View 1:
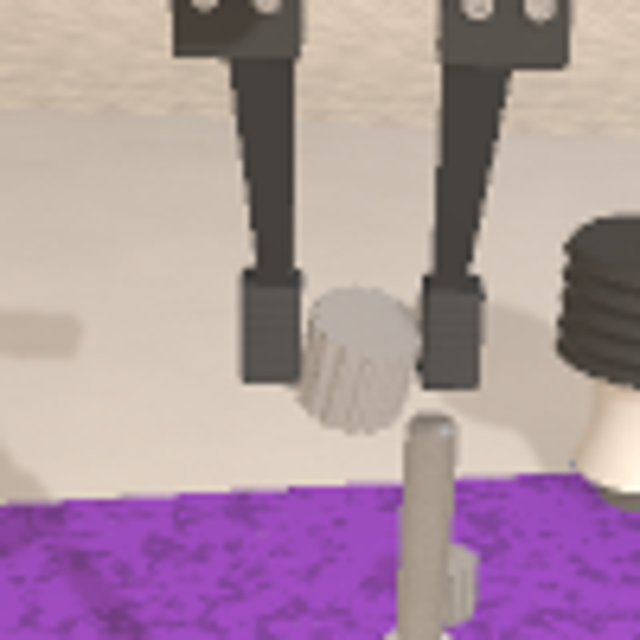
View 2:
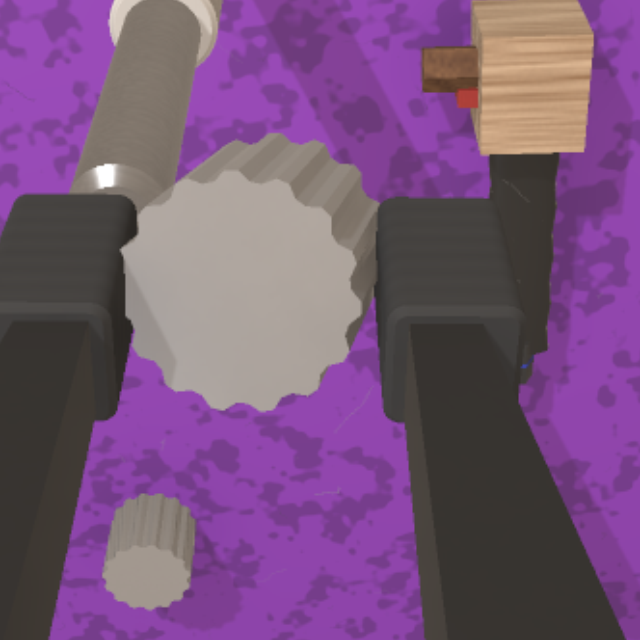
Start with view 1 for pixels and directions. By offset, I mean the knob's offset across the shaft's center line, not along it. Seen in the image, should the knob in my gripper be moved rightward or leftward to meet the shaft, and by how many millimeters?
Rightward, 13 mm

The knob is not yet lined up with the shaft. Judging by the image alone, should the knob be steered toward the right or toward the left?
Toward the right

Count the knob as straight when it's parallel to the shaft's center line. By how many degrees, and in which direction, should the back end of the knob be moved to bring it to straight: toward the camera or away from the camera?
16°, away from the camera

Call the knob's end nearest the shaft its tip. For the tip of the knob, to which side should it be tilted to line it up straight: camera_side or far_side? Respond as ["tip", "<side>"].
["tip", "camera_side"]

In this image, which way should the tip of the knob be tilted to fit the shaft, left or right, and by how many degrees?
Right, 11 degrees

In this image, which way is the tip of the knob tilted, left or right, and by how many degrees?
Left, 11 degrees
